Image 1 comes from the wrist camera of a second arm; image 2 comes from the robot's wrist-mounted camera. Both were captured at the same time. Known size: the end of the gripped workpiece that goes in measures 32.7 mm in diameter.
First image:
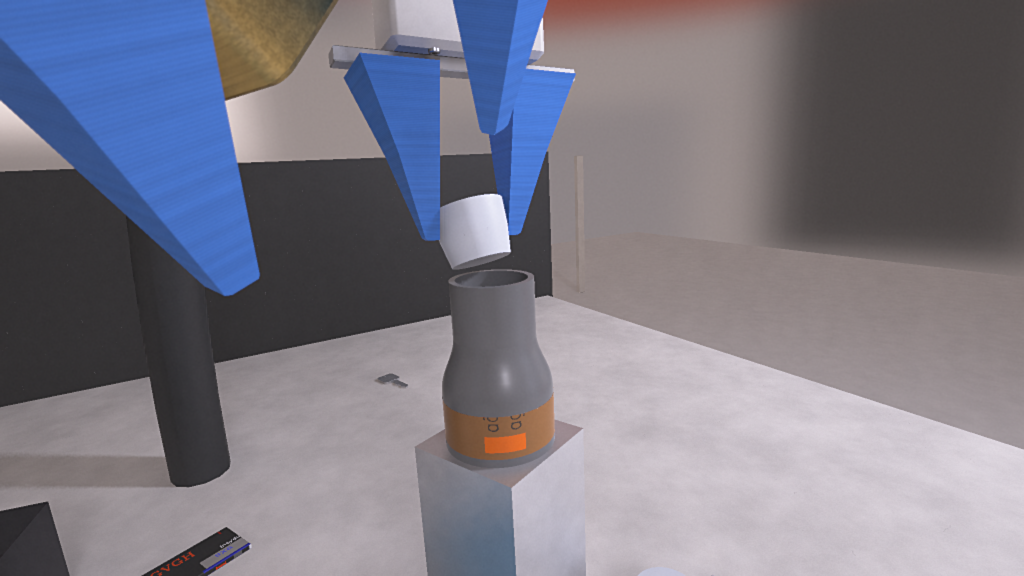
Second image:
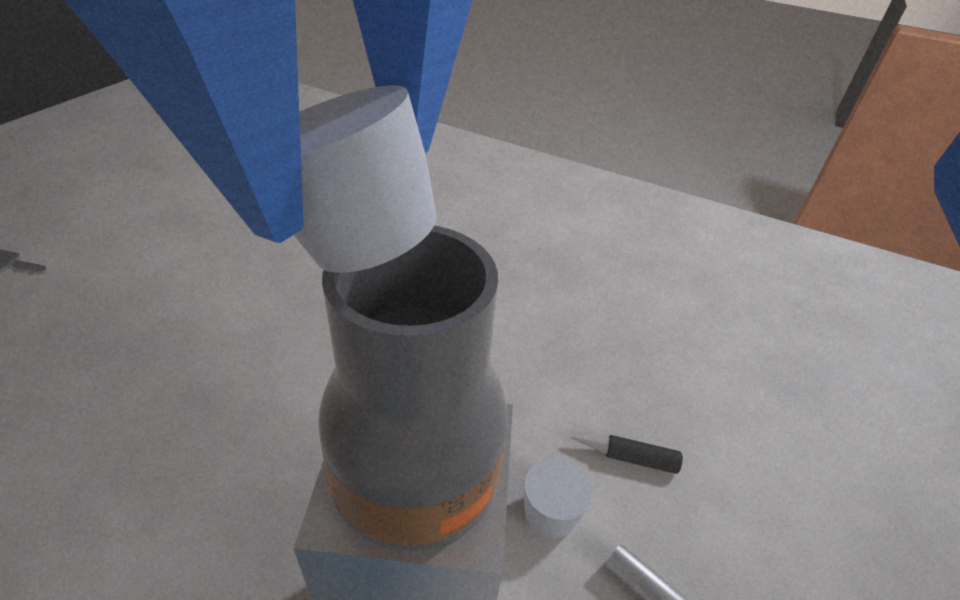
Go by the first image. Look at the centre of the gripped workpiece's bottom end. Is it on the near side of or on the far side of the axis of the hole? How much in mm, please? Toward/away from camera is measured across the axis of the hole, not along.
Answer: 8.4 mm to the far side
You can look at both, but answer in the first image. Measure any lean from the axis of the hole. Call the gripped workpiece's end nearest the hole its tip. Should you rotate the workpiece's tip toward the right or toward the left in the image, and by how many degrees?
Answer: Toward the left, 12.4°
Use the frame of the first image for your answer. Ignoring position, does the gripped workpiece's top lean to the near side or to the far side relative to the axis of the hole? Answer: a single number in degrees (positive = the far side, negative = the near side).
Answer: 17.1
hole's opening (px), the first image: (491, 278)
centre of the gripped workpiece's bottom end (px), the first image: (481, 260)
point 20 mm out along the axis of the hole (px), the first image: (488, 234)
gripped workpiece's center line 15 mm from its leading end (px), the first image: (472, 230)
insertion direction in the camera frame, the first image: [0.05, 0.97, 0.23]
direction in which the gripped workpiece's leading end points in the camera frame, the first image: [0.28, 0.96, -0.05]
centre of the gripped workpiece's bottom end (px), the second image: (375, 234)
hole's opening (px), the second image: (411, 273)
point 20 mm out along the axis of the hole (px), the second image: (409, 195)
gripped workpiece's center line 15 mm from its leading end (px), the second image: (347, 173)
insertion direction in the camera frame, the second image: [-0.06, 0.74, 0.67]
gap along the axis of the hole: 6.7 mm
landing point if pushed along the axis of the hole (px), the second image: (377, 258)
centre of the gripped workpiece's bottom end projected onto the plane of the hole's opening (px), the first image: (482, 274)
